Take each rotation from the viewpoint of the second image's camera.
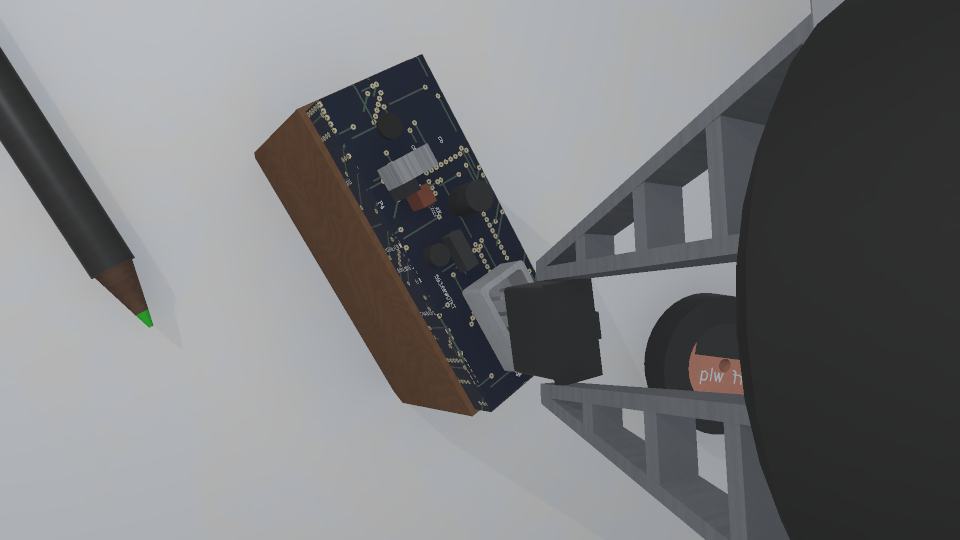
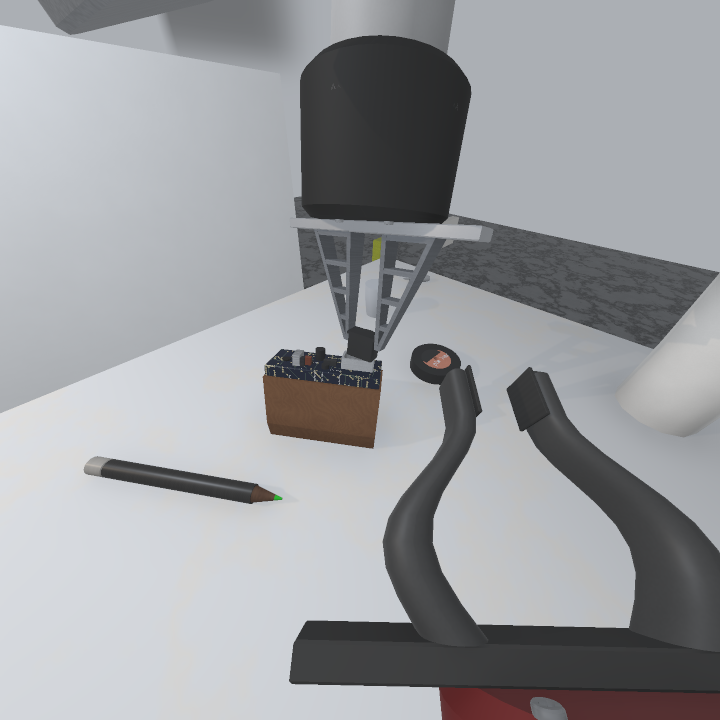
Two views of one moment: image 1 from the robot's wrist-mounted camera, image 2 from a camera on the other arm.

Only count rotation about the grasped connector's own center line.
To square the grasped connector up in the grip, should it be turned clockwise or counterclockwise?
clockwise
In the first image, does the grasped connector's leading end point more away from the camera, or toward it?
away
